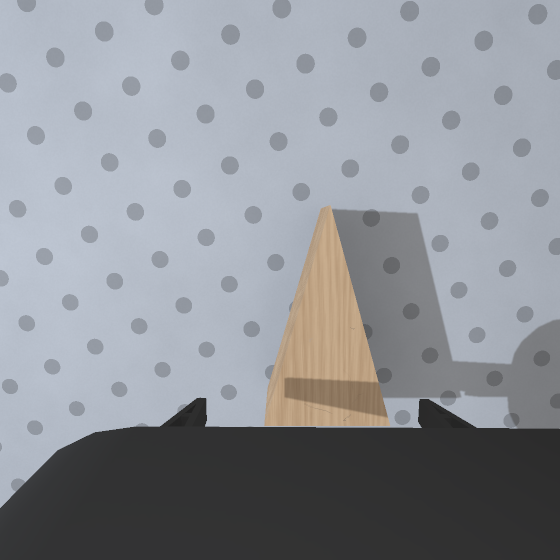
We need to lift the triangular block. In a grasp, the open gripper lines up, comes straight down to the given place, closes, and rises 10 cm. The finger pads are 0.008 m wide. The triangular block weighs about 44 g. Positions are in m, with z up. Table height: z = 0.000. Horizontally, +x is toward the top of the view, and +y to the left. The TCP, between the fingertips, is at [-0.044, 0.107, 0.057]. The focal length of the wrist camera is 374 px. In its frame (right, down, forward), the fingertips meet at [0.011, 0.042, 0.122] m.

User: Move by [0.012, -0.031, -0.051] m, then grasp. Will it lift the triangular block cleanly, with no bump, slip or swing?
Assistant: No.
